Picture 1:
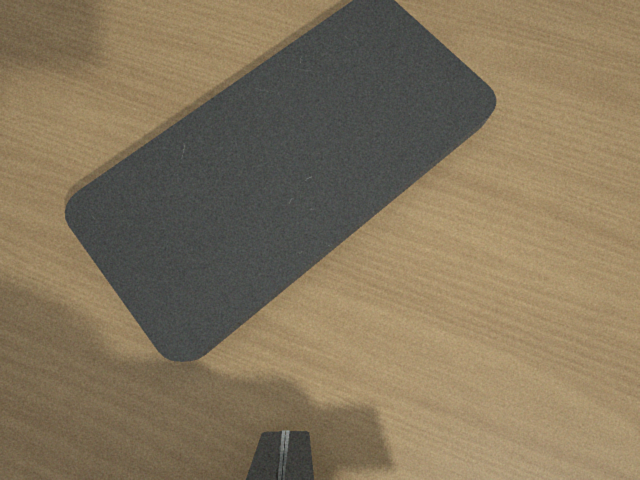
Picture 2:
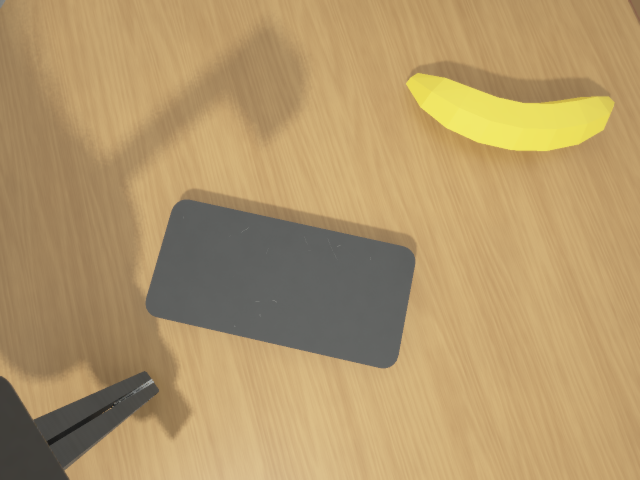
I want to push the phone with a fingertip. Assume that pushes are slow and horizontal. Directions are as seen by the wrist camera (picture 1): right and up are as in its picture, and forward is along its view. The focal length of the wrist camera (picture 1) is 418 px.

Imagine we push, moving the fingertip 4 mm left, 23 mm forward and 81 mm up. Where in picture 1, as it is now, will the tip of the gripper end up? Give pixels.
(279, 166)

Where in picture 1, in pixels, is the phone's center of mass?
(290, 158)

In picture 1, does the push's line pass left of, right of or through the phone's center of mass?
Left of it

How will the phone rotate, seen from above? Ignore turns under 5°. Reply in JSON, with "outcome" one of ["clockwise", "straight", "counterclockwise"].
{"outcome": "clockwise"}
